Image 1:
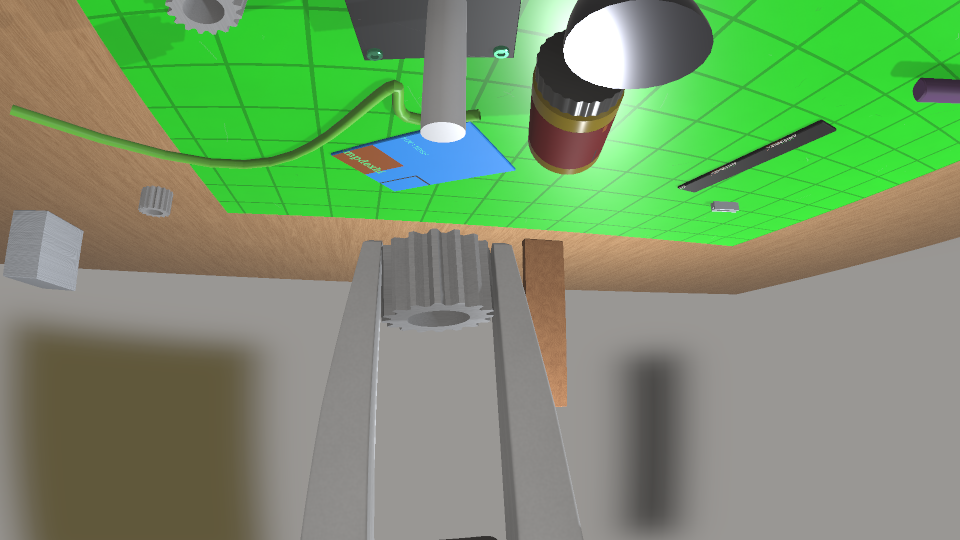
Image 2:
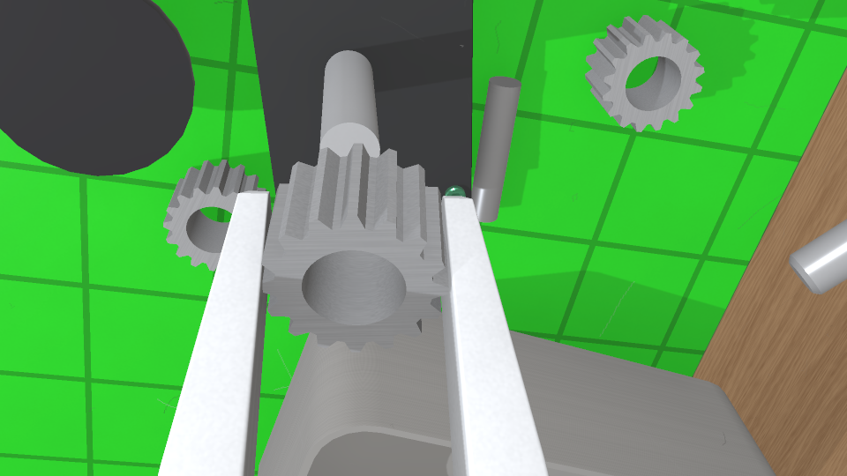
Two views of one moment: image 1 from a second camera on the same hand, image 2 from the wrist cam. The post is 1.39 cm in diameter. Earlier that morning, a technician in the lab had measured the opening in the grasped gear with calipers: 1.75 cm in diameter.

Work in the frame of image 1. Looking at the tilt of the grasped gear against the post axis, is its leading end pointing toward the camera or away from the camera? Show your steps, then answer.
If it were straight, the grasped gear would be seen about 77° from end-on
It's seen about 68° from end-on
Its back end leans 77 - 68 = 9° toward the camera, so its leading end points away from the camera
Final answer: Away
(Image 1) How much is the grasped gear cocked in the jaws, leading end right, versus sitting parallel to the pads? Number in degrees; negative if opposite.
-3
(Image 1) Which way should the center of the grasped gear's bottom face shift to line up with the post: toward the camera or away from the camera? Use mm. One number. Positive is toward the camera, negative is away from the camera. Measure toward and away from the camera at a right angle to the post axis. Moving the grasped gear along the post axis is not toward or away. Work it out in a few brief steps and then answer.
Image 1: leading end at (435, 251), post at (442, 132)
Image 2: leading end at (359, 214), post at (350, 150)
Let g be the gap along the axis, d the offset away from image 1's camera, and s the offset to the right in image 1
s ≈ -1.5 mm
In image 1 it looks 34.3 mm out along the axis: 0.89 g + 0.46 d = 34.3
In image 2 it looks 11.9 mm out along the axis: 0.42 g - 0.91 d - 0.01 s = 11.9
Solving: g = 36.6 mm, d = 3.8 mm
Final answer: 3.8
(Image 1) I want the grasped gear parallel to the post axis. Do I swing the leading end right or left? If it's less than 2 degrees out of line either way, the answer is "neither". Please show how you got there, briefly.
Leading end at (435, 251)
20 mm back along its center line: (438, 318)
If it were straight, that would be at (434, 320)
The difference has a component of 4.4 px right
At about 3.57 px/mm, that's 4.4 / 3.57 = 1.2 mm
Its back end leans asin(1.2 / 20) = 3° that way, so its leading end points left
Final answer: Right
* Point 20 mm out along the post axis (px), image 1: (441, 193)
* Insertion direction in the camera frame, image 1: [0.00, -0.98, 0.19]
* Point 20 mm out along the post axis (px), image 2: (350, 190)
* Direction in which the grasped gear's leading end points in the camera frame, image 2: [-0.02, -0.65, 0.76]
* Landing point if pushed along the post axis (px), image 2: (356, 135)
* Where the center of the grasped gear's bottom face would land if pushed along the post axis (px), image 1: (437, 138)
